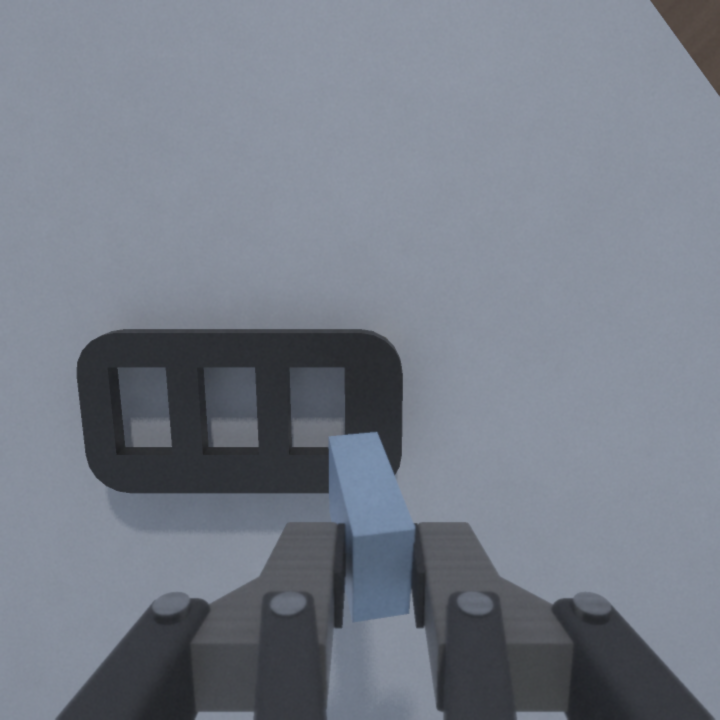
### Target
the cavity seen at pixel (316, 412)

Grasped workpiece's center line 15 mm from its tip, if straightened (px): [350, 506]
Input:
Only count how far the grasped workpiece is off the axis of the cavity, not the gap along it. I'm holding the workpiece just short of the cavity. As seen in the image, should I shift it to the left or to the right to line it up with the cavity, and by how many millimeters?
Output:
To the left, 10.6 mm
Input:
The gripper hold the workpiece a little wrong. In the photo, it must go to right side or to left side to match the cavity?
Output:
Left side
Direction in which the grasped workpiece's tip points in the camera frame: [-0.19, -0.40, 0.90]
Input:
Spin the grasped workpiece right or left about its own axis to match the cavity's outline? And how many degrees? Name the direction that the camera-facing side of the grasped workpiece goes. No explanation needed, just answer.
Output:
0°
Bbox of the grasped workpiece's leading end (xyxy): [328, 431, 376, 510]
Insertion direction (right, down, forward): [0.00, -0.21, 0.98]
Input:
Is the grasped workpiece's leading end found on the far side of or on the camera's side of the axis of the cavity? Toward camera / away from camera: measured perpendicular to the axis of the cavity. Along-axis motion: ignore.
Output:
Far side
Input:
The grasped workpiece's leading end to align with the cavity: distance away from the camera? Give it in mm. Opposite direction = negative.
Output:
-3.2
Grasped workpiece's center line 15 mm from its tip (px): [365, 518]
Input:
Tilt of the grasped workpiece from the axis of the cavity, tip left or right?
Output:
Left
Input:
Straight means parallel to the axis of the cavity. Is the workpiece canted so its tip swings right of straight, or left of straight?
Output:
Left
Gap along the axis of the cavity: 25.4 mm
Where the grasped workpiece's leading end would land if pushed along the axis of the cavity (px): [355, 430]
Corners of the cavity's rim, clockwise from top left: [286, 367], [344, 367], [345, 455], [289, 455]
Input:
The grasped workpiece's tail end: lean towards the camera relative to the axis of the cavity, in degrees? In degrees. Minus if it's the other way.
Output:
-9
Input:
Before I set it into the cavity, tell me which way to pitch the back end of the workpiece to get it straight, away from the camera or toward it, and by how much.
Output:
Toward the camera by 9°
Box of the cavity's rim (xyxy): [286, 367, 345, 455]
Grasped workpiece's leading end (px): [352, 472]
